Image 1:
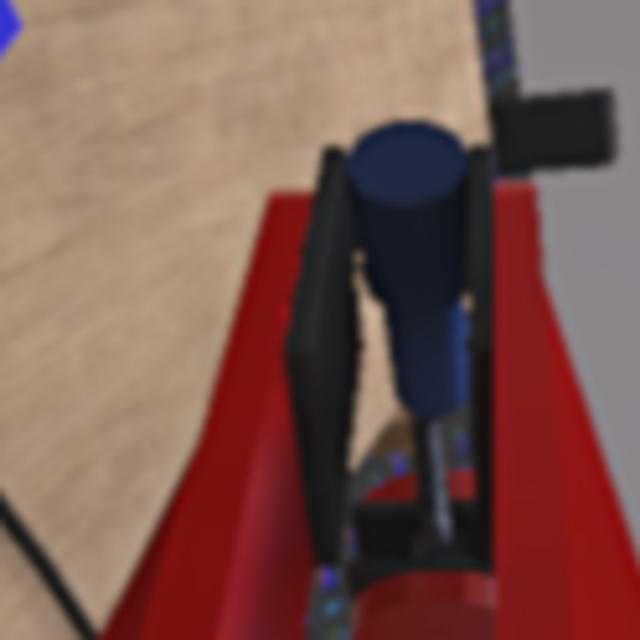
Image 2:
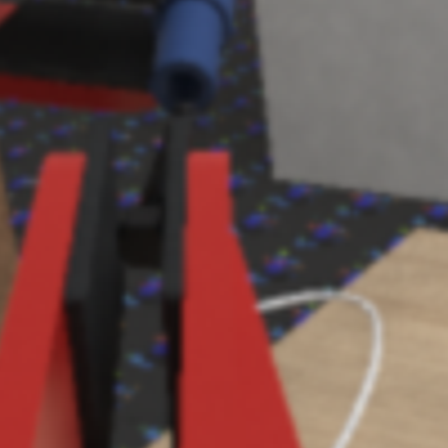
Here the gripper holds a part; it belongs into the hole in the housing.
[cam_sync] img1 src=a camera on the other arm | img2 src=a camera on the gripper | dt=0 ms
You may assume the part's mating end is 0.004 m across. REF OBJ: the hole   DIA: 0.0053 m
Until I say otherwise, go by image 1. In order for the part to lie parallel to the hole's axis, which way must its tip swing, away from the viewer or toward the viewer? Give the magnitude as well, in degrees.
5.4° toward

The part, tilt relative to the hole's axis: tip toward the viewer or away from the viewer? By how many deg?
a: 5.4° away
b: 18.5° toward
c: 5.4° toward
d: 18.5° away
a

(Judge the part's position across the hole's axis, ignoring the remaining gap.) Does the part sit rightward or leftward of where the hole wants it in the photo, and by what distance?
Leftward, 1.0 mm

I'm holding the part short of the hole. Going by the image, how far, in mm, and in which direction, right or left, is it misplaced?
1.0 mm, left

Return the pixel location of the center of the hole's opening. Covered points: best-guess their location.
(431, 389)

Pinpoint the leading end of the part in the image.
(425, 412)

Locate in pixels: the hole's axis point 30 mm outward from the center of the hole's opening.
(445, 526)

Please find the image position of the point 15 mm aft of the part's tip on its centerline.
(432, 491)

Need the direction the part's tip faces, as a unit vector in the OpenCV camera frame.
[0.02, -0.70, -0.72]

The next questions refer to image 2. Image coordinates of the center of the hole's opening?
(183, 88)

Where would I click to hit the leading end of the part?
(186, 115)

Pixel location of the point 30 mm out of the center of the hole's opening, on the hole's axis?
(165, 209)

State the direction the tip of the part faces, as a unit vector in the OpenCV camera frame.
[0.11, -0.58, 0.80]

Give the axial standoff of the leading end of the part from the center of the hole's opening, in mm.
5.6

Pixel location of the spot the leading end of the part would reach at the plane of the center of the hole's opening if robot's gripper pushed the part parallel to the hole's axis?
(188, 95)

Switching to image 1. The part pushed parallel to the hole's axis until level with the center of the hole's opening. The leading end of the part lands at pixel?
(422, 384)

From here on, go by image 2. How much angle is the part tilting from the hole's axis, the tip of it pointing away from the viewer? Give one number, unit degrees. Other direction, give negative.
-1.2

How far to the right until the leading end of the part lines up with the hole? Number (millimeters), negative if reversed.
-0.9

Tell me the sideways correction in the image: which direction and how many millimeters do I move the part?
Left, 0.9 mm
